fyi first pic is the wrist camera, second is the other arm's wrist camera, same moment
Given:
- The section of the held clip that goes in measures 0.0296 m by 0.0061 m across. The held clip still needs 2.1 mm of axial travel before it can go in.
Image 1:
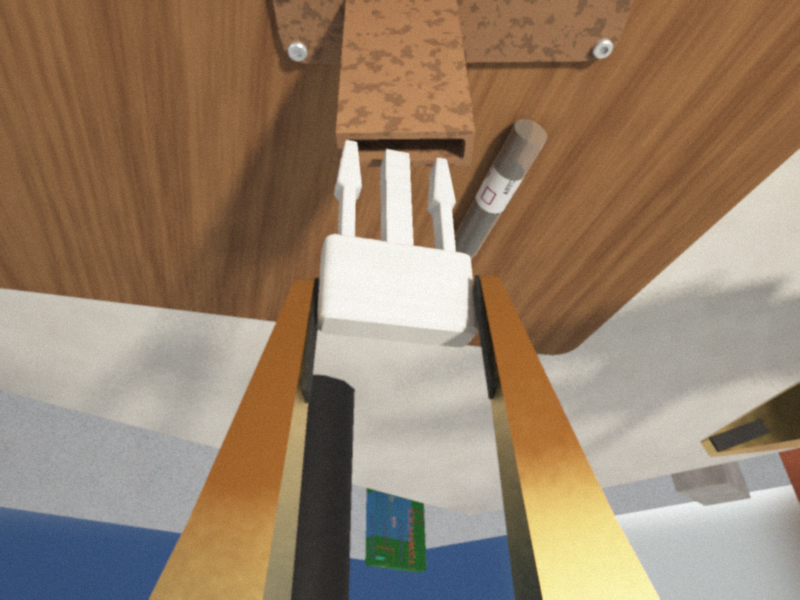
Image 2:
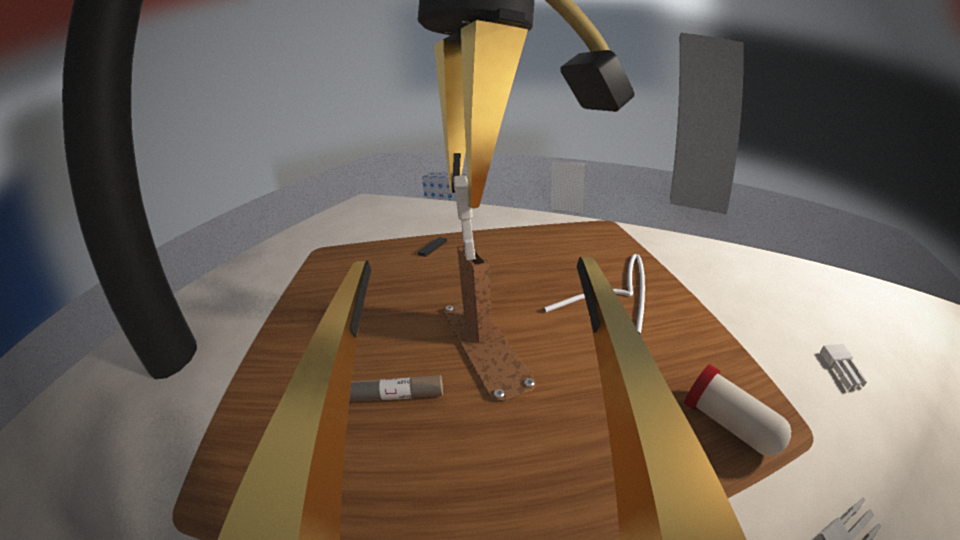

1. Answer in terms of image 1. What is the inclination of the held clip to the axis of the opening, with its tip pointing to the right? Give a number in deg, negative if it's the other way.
-0.3

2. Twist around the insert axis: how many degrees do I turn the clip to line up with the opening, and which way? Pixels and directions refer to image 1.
15.6°, counterclockwise

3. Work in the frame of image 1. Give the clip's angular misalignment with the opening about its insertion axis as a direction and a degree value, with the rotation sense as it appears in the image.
clockwise 15.6 deg

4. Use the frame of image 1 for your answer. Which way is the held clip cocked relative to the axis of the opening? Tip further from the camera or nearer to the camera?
Nearer

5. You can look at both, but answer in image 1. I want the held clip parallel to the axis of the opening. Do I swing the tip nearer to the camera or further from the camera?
Further

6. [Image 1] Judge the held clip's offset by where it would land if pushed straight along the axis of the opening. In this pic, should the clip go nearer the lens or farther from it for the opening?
Nearer

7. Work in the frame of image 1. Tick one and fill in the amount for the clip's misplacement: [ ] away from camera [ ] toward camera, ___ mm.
Away from camera, 1.0 mm

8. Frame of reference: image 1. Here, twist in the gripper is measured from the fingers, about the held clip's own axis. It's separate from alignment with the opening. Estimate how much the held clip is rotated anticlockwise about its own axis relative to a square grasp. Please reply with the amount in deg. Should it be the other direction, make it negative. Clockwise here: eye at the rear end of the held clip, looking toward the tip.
-15.6

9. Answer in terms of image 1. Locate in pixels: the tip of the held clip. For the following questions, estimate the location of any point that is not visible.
(394, 158)

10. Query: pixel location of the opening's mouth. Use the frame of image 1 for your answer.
(405, 150)

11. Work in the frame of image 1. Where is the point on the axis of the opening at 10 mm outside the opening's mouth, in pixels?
(406, 177)

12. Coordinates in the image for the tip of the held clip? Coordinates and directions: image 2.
(469, 250)

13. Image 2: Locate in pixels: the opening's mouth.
(472, 254)

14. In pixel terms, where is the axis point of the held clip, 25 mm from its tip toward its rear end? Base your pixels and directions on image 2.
(465, 217)

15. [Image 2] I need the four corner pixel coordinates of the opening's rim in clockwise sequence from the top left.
(460, 247), (469, 245), (485, 262), (475, 265)

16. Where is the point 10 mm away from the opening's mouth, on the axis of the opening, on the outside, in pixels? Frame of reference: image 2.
(471, 241)

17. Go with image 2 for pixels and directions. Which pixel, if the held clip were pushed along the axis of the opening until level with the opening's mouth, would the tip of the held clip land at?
(469, 253)

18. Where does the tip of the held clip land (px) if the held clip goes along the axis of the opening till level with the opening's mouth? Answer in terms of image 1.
(394, 153)
